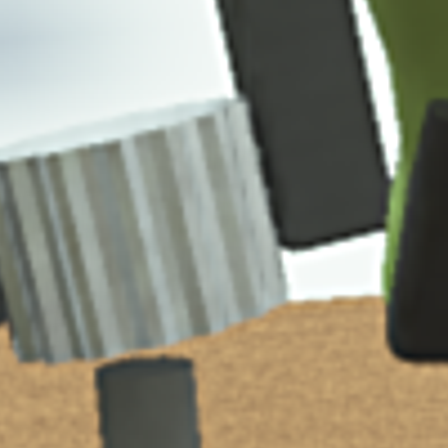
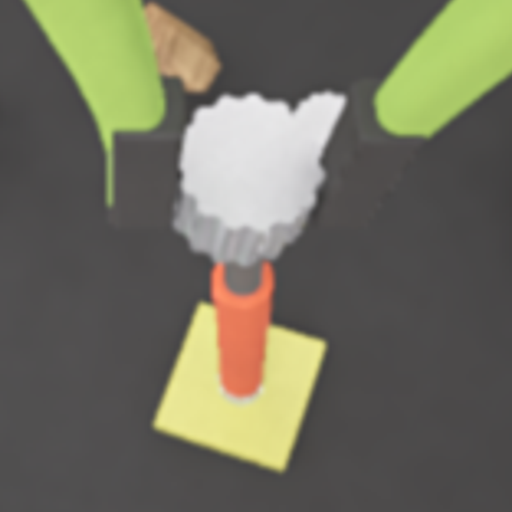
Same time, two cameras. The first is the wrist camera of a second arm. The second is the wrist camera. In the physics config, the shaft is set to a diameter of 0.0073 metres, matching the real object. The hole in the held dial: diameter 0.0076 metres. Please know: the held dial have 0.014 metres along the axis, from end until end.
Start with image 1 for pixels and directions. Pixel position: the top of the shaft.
(144, 366)
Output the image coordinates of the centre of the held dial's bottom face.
(152, 325)
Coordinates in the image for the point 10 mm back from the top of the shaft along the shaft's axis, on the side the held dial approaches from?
(131, 229)
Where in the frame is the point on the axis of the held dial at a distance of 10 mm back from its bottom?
(121, 189)
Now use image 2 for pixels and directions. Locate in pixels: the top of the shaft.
(243, 203)
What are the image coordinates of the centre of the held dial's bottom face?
(237, 201)
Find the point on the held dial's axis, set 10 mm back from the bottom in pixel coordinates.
(246, 174)
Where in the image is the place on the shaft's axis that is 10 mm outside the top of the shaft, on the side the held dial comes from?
(243, 173)
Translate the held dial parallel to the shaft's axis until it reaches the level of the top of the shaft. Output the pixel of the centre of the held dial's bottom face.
(237, 209)
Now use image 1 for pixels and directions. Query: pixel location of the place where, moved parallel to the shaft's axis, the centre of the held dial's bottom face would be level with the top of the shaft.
(155, 362)
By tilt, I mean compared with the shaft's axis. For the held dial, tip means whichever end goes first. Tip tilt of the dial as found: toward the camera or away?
As found, the tip is tilted 2° toward the camera.
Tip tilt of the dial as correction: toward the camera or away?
As correction, the tip should be tilted 2° away from the camera.
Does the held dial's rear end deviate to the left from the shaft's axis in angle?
yes
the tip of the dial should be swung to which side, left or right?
left
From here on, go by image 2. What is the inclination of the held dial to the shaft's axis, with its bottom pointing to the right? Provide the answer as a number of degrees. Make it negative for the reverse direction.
-8
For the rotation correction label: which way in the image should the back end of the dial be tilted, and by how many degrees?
Left, 8°
